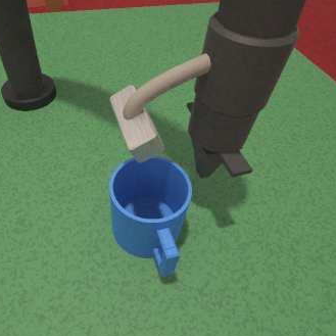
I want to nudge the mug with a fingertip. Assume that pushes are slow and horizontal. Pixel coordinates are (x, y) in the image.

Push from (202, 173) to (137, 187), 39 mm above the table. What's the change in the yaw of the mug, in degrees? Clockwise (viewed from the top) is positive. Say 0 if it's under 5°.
-43
